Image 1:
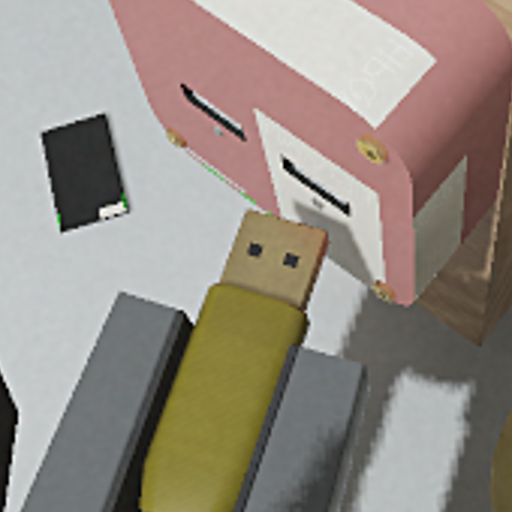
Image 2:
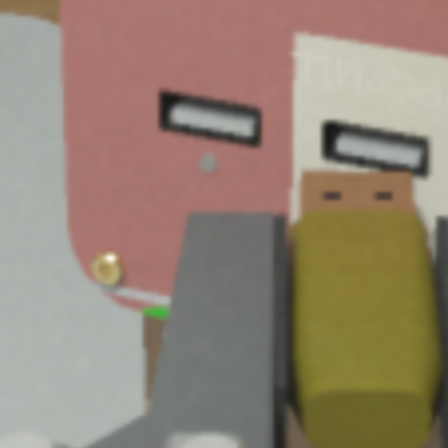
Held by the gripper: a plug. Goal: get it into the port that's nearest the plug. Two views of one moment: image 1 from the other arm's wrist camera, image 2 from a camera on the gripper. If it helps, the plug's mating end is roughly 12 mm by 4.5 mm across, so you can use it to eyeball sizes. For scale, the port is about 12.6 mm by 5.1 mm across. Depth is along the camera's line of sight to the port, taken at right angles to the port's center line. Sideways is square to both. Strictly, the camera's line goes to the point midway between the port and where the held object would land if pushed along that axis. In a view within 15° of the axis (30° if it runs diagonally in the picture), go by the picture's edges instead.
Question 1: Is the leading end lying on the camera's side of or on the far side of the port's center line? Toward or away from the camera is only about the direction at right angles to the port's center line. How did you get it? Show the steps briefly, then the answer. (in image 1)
Image 1: leading end at (288, 224), port at (315, 186)
Image 2: leading end at (356, 188), port at (375, 149)
Let g be the gap along the axis, d the offset away from image 1's camera, and s the offset to the right in image 1
s ≈ 0.7 mm
In image 1 it looks 6.6 mm out along the axis: 0.96 g + 0.29 d = 6.6
In image 2 it looks 4.6 mm out along the axis: 0.51 g + 0.84 d - 0.19 s = 4.6
Solving: g = 6.3 mm, d = 1.8 mm
Final answer: far side
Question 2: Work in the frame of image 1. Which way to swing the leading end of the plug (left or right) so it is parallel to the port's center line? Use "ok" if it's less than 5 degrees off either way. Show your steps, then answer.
Leading end at (288, 224)
30 mm back along its center line: (217, 424)
If it were straight, that would be at (146, 384)
The difference has a component of 78.7 px right
At about 7.54 px/mm, that's 78.7 / 7.54 = 10.4 mm
Its rear end leans asin(10.4 / 30) = 20° that way, so its leading end points left
Final answer: right
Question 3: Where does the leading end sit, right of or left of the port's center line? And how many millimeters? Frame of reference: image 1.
right, 0.7 mm
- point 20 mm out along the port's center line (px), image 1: (222, 290)
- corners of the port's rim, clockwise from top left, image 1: (280, 153), (349, 203), (351, 218), (283, 170)
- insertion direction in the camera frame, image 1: [0.60, -0.68, 0.41]
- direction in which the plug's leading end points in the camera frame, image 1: [0.27, -0.84, 0.47]
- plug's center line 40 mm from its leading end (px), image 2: (366, 396)
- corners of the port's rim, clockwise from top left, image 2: (322, 118), (431, 137), (429, 180), (321, 160)
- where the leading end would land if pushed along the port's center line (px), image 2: (375, 164)
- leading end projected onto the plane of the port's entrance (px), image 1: (317, 192)
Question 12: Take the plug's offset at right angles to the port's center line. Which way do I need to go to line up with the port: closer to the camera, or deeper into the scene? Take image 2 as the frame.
Closer to the camera.
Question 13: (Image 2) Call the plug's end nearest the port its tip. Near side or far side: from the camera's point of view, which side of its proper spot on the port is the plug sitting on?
Far side
